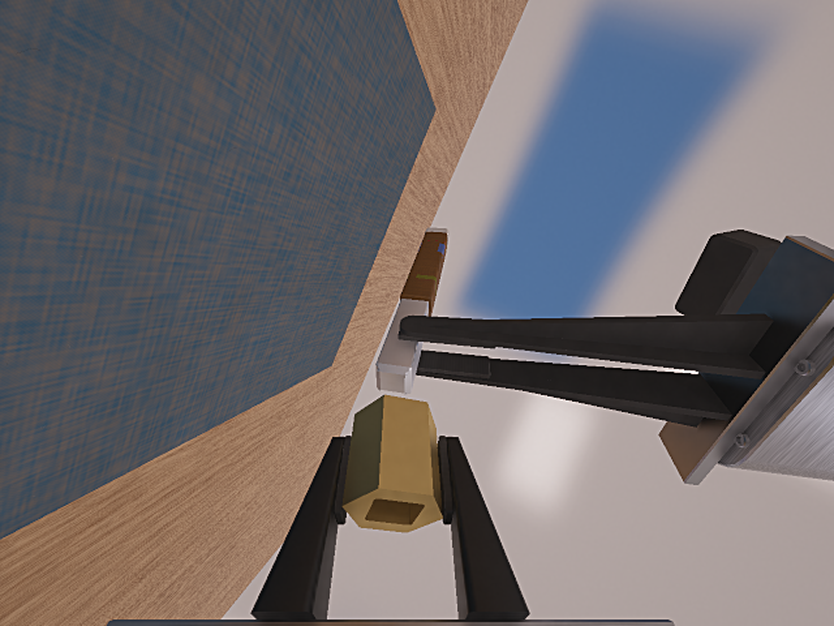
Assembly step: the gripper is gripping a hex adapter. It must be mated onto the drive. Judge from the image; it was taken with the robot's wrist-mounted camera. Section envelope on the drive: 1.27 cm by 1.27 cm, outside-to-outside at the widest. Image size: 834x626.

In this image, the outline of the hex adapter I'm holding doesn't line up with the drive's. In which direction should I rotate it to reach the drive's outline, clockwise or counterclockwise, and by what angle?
Counterclockwise, 16°.
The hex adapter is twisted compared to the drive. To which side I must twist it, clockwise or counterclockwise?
Counterclockwise
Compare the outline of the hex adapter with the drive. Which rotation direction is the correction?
Counterclockwise
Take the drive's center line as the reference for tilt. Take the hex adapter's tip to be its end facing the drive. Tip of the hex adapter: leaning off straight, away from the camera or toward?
Toward
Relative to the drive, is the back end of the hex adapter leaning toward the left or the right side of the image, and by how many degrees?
Toward the right side, 12 degrees
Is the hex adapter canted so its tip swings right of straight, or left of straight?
Left
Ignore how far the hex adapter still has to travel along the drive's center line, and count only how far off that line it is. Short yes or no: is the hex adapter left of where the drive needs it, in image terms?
No
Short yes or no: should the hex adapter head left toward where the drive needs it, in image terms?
Yes
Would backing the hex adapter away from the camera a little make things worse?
Yes
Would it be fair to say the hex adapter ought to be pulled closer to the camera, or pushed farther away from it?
pulled
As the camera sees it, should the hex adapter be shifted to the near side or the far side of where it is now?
the near side
